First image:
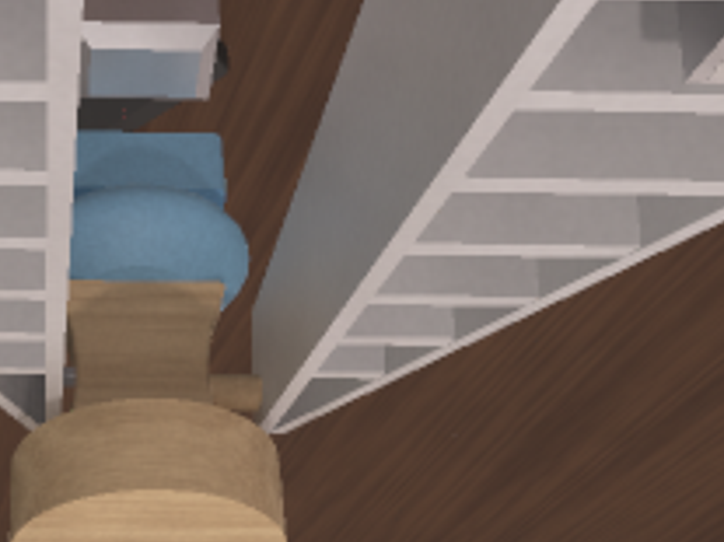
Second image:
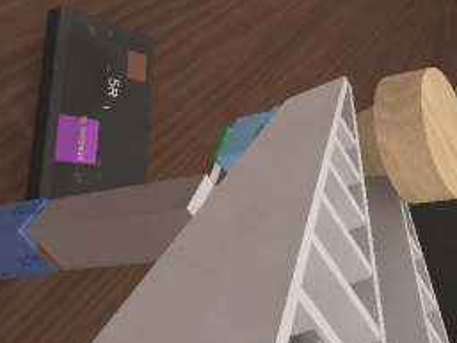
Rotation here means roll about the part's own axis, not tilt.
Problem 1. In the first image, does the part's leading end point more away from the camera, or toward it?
away
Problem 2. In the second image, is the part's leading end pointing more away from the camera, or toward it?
away
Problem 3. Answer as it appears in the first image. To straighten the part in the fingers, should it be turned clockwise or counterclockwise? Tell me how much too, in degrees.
0 degrees
